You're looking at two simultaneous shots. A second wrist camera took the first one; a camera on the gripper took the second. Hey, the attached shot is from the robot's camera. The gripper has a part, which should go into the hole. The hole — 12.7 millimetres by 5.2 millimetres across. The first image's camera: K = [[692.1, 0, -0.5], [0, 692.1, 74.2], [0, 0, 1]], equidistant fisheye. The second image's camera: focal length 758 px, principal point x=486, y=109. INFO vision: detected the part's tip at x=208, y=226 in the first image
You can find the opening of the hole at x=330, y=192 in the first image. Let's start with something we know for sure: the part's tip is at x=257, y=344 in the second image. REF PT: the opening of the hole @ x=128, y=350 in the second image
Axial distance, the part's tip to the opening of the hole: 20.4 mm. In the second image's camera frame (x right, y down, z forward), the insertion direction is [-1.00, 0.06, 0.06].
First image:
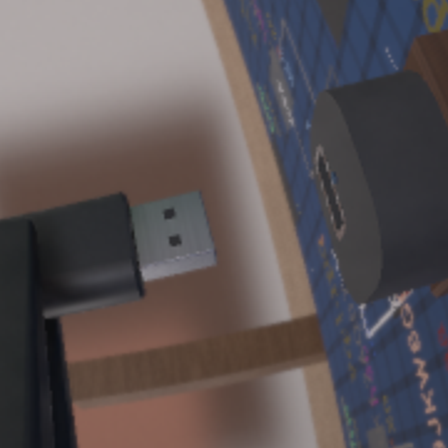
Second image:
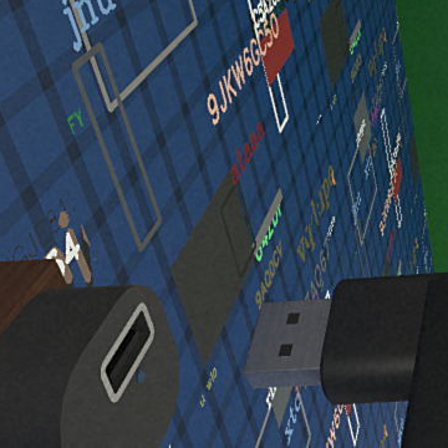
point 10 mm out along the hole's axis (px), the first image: x=271, y=206
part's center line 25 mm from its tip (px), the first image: x=56, y=260
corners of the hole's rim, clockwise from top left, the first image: x=321, y=150, x=343, y=222, x=338, y=234, x=317, y=164
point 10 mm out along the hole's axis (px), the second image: x=192, y=347
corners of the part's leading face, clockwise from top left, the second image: x=261, y=302, x=270, y=318, x=252, y=389, x=241, y=373
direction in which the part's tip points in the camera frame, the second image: [-0.99, 0.09, 0.09]
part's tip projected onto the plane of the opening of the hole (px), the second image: x=125, y=350
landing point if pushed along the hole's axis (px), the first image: x=330, y=197

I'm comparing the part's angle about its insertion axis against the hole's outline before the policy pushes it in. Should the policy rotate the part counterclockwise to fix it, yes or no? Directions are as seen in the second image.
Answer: No.

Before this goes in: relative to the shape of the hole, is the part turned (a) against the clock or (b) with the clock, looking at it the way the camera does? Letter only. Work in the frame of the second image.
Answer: a

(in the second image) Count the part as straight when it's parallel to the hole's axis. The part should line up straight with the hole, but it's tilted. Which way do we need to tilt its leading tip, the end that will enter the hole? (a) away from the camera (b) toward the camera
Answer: b

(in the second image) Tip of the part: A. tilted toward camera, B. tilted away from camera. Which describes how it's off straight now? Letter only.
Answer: B

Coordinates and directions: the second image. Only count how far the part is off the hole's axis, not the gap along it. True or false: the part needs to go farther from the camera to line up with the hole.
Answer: True

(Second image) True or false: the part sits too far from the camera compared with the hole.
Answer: False
